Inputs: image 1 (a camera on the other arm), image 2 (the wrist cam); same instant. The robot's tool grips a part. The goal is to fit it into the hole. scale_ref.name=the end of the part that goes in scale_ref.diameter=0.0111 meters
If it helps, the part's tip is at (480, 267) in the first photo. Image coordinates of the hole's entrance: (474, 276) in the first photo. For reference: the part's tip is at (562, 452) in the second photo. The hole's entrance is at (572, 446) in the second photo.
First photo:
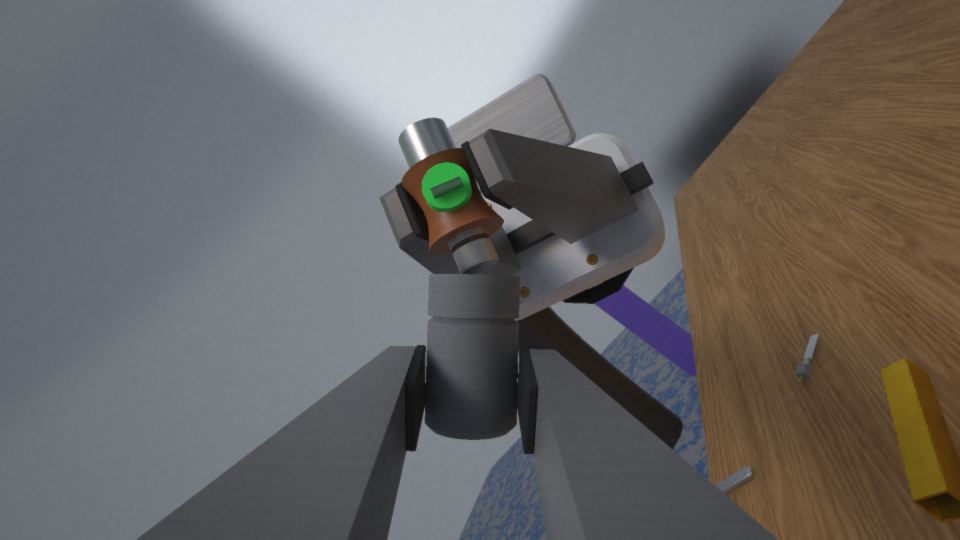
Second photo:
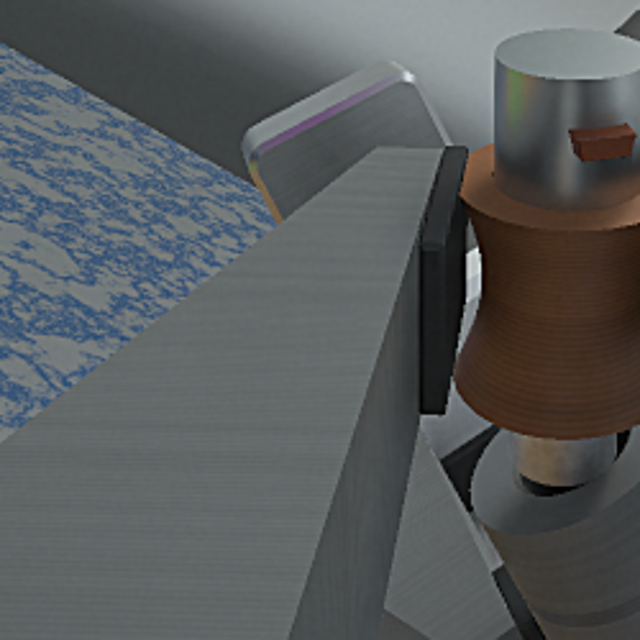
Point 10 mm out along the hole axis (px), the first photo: (475, 238)
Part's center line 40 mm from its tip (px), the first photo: (425, 141)
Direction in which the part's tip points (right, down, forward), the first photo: [0.39, 0.90, -0.20]
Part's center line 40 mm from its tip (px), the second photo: (572, 81)
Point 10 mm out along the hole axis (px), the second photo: (531, 370)
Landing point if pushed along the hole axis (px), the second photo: (572, 471)
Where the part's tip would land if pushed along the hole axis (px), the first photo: (480, 276)
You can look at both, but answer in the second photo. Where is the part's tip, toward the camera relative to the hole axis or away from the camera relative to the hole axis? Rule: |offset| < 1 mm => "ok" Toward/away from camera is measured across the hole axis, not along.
Toward
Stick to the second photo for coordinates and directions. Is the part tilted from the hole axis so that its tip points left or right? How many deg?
Left, 25°
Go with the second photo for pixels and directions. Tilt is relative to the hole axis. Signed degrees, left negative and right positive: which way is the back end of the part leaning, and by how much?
+25°
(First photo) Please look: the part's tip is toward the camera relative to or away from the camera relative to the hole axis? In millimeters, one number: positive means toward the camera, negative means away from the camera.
-3.7
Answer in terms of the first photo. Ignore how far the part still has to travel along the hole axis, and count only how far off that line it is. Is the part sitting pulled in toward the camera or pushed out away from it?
Pushed out away from the camera, 3.7 mm.
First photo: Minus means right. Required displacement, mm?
1.5 mm
